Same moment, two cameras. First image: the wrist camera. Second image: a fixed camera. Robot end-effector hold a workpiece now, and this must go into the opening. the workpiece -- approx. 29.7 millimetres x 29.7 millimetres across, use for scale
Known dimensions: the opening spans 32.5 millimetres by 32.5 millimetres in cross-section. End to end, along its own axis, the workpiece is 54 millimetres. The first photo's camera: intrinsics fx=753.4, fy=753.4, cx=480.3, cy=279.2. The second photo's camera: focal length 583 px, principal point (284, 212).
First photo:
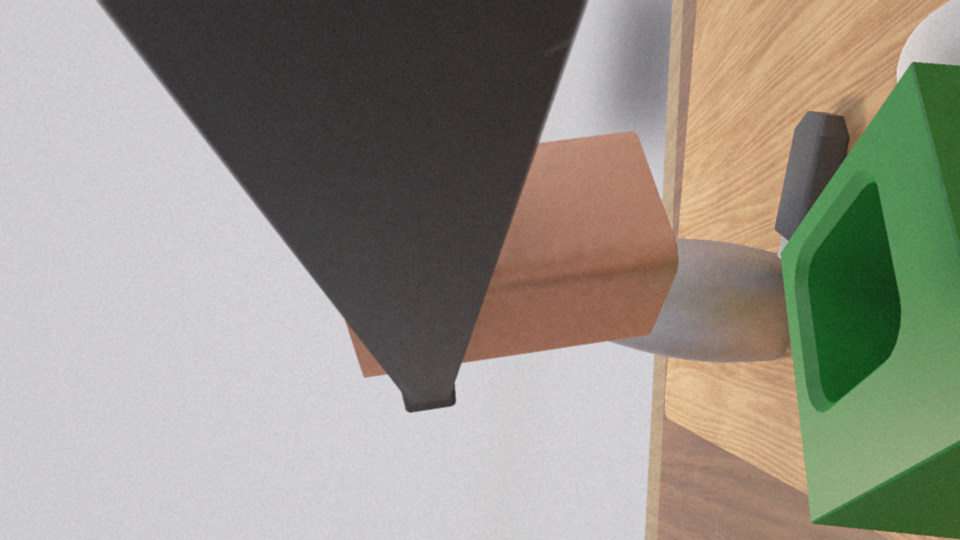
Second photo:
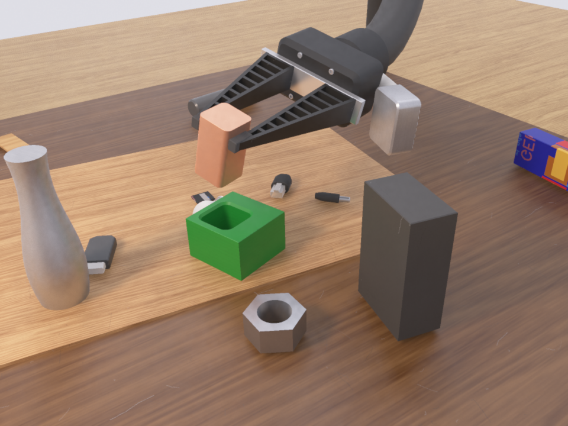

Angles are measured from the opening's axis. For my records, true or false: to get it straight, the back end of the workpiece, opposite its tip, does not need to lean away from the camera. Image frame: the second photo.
False

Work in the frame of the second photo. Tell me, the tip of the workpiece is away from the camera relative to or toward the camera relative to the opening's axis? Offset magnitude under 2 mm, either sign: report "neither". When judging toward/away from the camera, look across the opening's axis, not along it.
away

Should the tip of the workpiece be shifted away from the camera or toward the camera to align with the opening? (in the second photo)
toward

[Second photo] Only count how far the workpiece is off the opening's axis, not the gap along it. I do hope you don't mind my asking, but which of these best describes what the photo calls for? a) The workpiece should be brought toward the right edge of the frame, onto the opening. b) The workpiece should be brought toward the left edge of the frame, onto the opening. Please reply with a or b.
a

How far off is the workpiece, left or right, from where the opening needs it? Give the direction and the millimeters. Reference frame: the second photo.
2.8 mm left

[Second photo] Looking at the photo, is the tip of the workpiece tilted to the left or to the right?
To the left.

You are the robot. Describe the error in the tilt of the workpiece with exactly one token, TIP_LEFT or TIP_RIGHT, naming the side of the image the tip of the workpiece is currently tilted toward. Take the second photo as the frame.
TIP_LEFT
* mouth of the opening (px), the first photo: (839, 294)
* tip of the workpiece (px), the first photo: (640, 235)
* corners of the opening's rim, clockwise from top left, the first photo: (866, 166), (900, 336), (813, 410), (795, 263)
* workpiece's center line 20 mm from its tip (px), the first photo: (533, 250)
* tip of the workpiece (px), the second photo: (218, 172)
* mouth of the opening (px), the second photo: (225, 215)
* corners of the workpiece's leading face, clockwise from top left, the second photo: (192, 171), (217, 157), (244, 174), (219, 189)
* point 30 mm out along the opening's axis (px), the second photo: (223, 183)
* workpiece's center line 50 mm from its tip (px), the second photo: (225, 120)
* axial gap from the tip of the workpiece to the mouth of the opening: 36.3 mm
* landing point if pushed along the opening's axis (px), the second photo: (222, 211)
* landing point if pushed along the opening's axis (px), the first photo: (840, 254)

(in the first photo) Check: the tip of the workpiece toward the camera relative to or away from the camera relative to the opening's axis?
away
